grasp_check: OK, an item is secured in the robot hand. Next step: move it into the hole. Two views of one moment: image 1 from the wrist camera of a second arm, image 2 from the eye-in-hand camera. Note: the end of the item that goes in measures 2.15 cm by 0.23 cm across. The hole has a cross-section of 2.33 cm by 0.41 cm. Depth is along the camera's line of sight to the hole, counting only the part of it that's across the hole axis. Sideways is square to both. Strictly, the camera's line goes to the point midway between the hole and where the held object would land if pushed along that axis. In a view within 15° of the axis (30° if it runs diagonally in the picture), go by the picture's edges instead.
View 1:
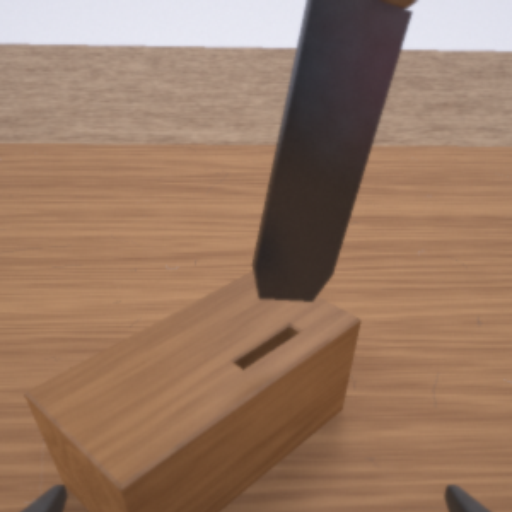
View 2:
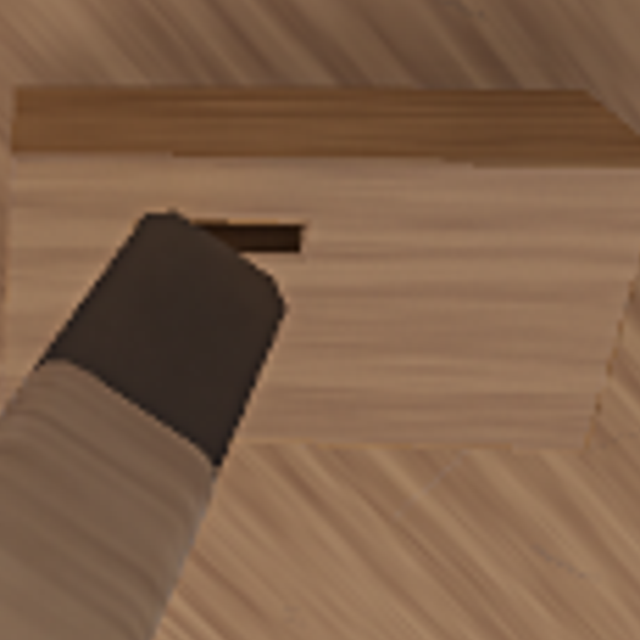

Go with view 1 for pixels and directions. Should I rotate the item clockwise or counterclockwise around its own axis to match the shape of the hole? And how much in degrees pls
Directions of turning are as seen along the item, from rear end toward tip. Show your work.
Across its tip, its midline runs from (258, 298) to (311, 301)
Matched to the hole, that would run from (266, 304) to (303, 295)
So it's rolled about 28° clockwise
Answer: 28 degrees counterclockwise
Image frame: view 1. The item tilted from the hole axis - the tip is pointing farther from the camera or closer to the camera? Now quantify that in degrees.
12 degrees closer
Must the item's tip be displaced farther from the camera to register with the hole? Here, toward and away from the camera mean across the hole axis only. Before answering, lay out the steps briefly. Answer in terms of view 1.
View 1: tip at (285, 299), hole at (267, 345)
View 2: tip at (222, 248), hole at (219, 239)
Let g be the gap along the axis, d the offset away from view 1's camera, and s the offset to the right in view 1
s ≈ 4.2 mm
In view 1 it looks 11.8 mm out along the axis: 0.77 g + 0.63 d - 0.01 s = 11.8
In view 2 it looks 0.1 mm across the axis (right is positive): -0.95 d - 0.3 s = 0.1
Solving: g = 16.6 mm, d = -1.4 mm
Answer: yes
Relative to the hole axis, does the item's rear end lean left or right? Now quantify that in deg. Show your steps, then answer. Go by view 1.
Tip at (285, 299)
50 mm back along its center line: (344, 70)
If it were straight, that would be at (302, 72)
The difference has a component of 44.0 px right
At about 5.16 px/mm, that's 44.0 / 5.16 = 8.5 mm
Its rear end leans asin(8.5 / 50) = 10° that way, so its tip points left
Answer: 10 degrees right
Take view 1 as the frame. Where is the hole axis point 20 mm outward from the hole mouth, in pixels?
(270, 284)
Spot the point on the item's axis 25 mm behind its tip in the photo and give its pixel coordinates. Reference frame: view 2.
(184, 315)
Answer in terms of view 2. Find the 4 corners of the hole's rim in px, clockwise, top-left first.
(137, 223), (306, 225), (301, 255), (134, 252)
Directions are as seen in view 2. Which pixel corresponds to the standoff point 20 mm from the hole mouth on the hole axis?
(234, 289)
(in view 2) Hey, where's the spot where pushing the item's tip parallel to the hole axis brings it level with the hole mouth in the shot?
(211, 209)
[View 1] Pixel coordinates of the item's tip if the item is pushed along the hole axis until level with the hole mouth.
(282, 349)
